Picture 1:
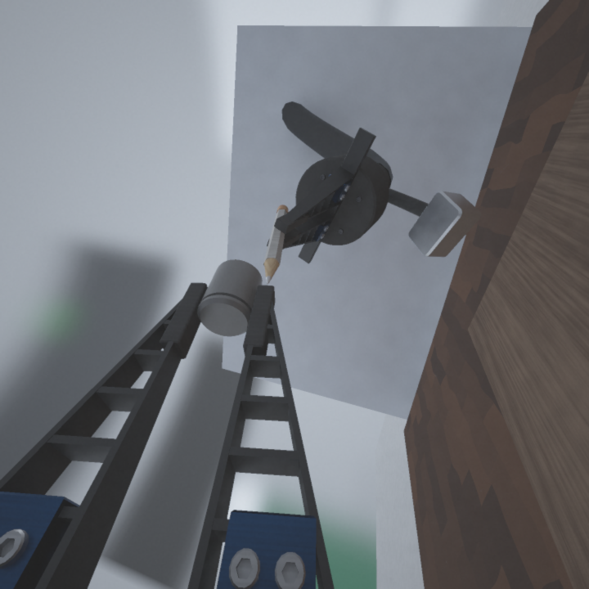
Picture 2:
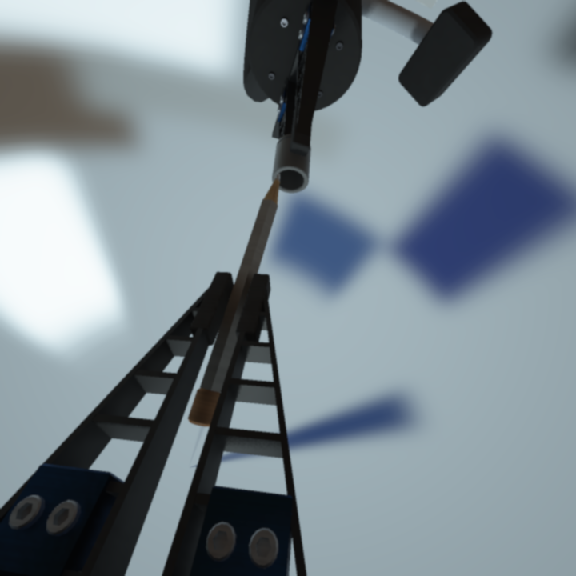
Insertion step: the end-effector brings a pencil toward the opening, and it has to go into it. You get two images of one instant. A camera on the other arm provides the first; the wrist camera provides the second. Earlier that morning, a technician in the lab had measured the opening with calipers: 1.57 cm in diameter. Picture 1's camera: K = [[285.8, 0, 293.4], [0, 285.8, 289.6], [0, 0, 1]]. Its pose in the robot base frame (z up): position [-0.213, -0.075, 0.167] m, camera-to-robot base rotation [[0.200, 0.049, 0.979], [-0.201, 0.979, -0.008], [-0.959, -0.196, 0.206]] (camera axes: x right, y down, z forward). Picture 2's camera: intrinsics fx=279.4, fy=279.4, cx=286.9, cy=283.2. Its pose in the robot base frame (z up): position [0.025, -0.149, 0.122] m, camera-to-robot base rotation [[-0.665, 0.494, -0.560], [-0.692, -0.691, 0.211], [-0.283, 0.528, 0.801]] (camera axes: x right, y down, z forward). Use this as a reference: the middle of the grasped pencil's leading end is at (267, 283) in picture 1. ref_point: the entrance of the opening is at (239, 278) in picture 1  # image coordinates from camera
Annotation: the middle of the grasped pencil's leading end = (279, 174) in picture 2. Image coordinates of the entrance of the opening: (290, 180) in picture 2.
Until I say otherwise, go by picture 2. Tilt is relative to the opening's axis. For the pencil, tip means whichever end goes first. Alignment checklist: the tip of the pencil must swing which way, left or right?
left
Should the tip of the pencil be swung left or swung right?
It should be swung left.
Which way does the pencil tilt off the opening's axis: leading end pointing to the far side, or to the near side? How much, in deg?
1° to the near side
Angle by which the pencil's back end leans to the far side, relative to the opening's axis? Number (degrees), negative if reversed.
1
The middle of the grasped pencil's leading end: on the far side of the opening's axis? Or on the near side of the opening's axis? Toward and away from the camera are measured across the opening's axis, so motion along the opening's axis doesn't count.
near side
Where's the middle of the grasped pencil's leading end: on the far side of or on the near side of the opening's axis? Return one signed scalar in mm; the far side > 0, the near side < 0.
-12.5
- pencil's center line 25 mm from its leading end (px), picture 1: (272, 260)
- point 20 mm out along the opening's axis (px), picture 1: (248, 253)
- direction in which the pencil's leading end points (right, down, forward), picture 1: [-0.03, 0.54, -0.84]
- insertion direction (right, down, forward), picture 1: [-0.08, 0.65, -0.76]
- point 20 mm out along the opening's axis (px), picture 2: (287, 209)
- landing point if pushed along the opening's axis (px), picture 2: (280, 162)
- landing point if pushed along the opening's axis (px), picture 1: (264, 294)
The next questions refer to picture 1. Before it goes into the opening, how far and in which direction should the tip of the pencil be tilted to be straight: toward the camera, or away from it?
8° away from the camera
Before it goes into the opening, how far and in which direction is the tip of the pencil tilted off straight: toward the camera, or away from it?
8° toward the camera
